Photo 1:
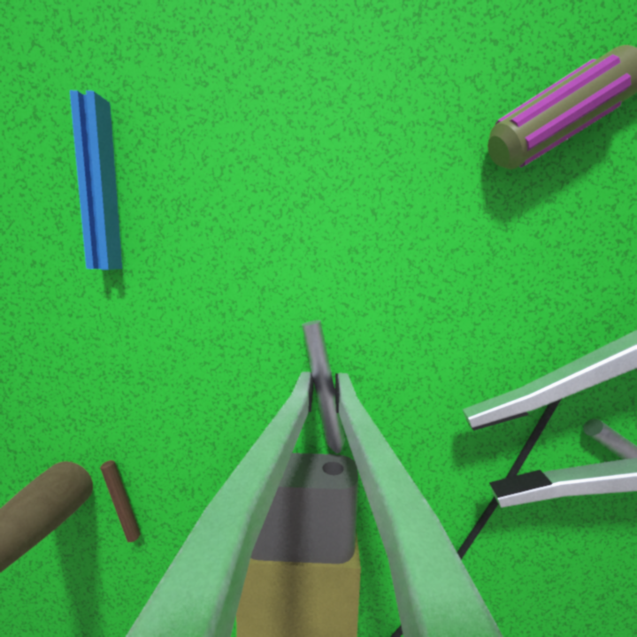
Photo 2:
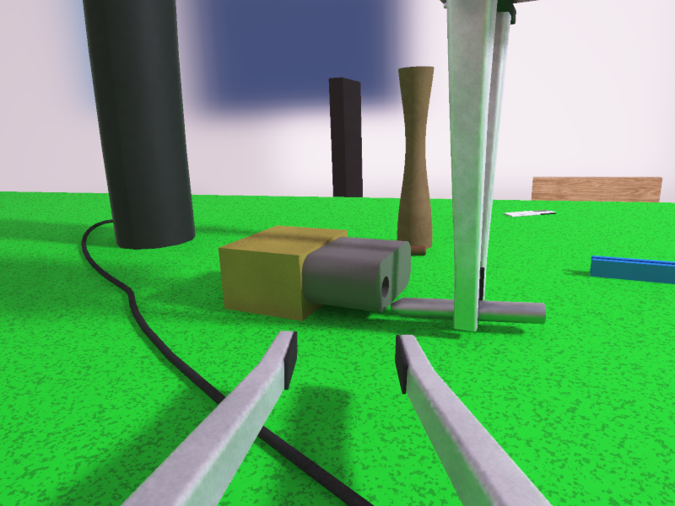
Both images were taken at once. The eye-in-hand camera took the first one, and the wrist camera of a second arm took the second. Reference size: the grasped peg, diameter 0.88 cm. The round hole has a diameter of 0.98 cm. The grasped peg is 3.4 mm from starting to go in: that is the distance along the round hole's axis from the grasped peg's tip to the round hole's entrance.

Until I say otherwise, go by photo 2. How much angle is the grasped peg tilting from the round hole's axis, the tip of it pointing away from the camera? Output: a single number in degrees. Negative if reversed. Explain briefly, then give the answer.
If it were straight, the grasped peg would be seen about 73° from end-on
It's seen about 84° from end-on
Its back end leans 84 - 73 = 11° further from the camera, so its tip points nearer to the camera
Answer: -11
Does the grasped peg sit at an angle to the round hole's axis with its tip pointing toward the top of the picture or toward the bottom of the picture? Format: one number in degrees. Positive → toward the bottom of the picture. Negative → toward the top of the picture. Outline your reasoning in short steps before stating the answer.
Tip at (391, 306)
50 mm back along its center line: (509, 312)
If it were straight, that would be at (509, 322)
The difference has a component of 10.3 px toward the top of the picture
At about 2.43 px/mm, that's 10.3 / 2.43 = 4.2 mm
Its back end leans asin(4.2 / 50) = 5° that way, so its tip points toward the bottom of the picture
Answer: 5
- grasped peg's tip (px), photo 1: (337, 451)
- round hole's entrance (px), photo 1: (333, 468)
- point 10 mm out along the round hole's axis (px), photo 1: (333, 448)
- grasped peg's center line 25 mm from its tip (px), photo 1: (327, 403)
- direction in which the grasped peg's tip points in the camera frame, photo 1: [0.20, 0.97, 0.17]
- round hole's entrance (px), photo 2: (385, 287)
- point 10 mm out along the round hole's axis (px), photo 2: (406, 289)
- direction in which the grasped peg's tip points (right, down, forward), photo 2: [-0.98, -0.02, 0.22]
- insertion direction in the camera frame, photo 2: [-0.91, -0.08, 0.42]
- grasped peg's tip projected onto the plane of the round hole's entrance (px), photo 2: (383, 305)
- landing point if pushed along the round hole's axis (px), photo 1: (337, 457)
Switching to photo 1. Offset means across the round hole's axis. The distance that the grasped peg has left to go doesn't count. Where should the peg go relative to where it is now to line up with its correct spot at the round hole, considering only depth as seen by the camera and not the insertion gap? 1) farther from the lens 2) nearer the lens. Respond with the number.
2
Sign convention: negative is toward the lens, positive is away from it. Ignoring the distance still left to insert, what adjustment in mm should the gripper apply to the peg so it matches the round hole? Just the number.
-8.2
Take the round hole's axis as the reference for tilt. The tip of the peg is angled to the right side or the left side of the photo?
It is angled to the right side.
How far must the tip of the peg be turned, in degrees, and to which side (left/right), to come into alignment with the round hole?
13 degrees, left
